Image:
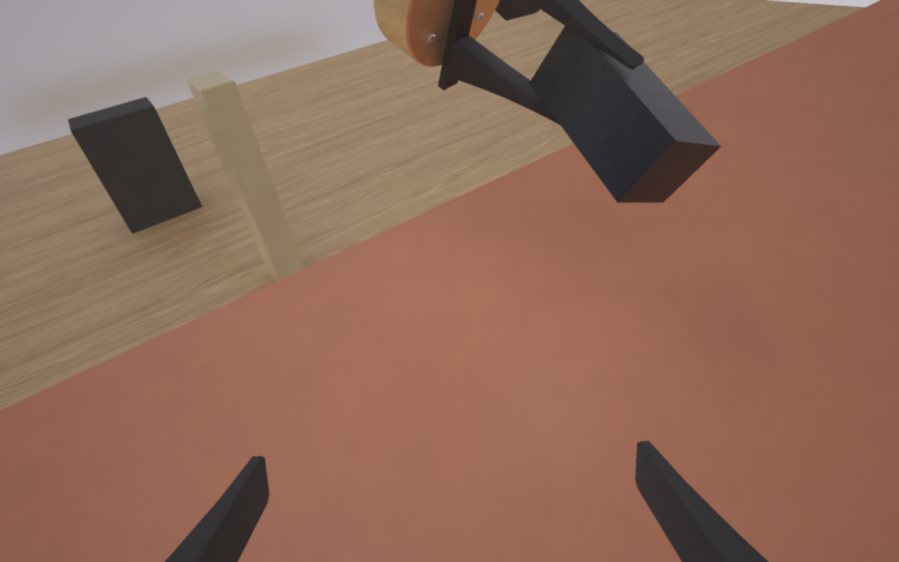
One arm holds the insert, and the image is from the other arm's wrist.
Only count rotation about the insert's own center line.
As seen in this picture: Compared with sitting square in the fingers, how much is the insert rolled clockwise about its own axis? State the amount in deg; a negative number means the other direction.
16
